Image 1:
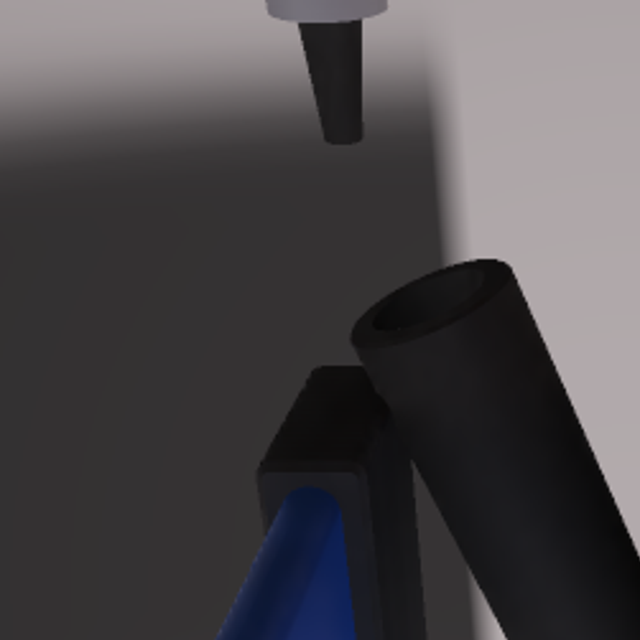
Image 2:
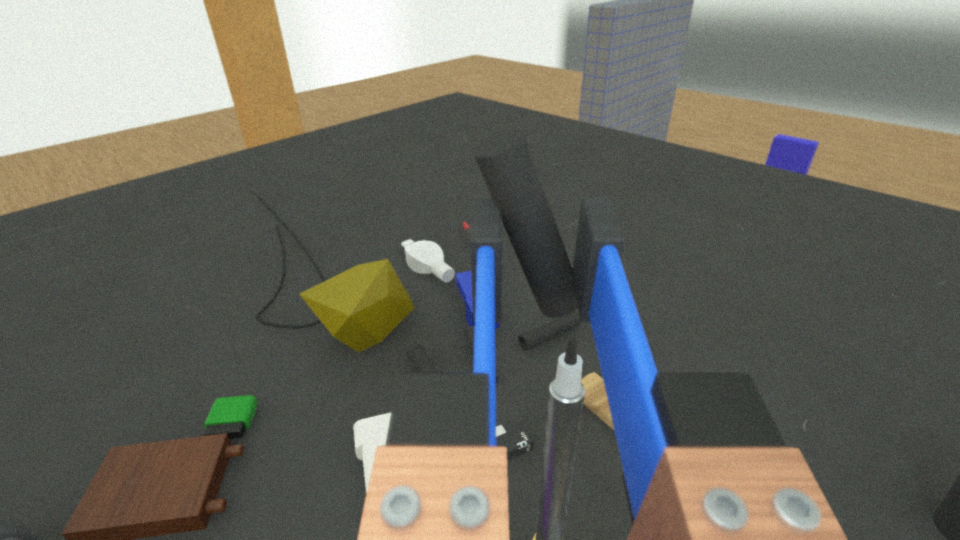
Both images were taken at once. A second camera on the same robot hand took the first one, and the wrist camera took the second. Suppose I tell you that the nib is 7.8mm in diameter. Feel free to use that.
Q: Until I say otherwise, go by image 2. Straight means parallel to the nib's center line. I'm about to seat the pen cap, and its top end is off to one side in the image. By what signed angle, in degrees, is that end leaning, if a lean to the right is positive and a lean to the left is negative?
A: -20°
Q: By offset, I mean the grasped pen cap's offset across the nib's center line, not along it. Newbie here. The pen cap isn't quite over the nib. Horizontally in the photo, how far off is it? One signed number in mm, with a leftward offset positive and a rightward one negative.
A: +4.4 mm
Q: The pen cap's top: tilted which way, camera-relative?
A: Toward the camera.
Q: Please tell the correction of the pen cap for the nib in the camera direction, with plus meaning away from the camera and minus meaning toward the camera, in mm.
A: -1.7 mm
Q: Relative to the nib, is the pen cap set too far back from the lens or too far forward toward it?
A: Too far back from the lens, 1.7 mm.
